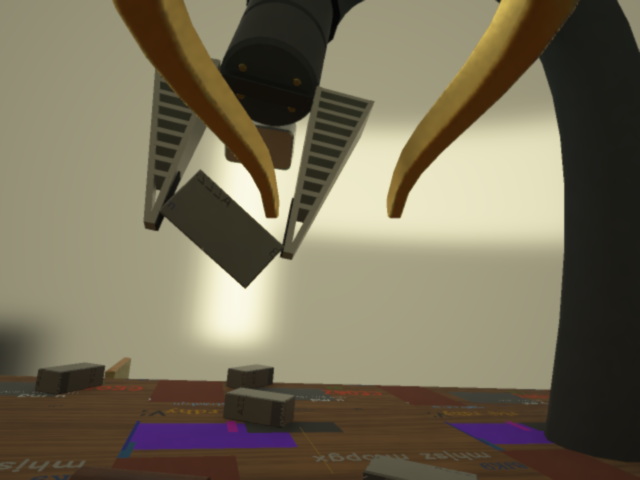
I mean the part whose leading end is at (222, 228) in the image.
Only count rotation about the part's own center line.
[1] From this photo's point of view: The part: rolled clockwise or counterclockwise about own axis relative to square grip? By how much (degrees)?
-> Clockwise, 30 degrees
